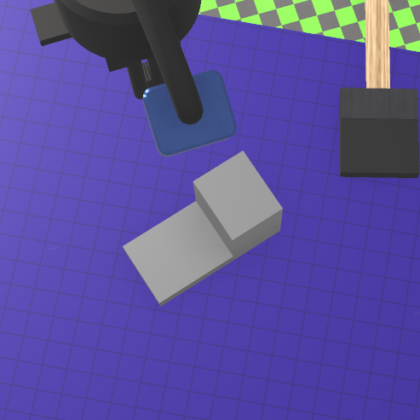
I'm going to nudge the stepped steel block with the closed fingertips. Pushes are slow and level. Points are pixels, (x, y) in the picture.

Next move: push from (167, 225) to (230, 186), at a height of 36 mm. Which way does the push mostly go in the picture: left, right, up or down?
right

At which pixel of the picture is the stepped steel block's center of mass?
(223, 218)

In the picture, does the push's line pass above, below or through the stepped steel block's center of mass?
Above it

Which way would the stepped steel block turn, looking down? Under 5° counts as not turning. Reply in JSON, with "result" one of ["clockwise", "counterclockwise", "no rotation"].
{"result": "clockwise"}
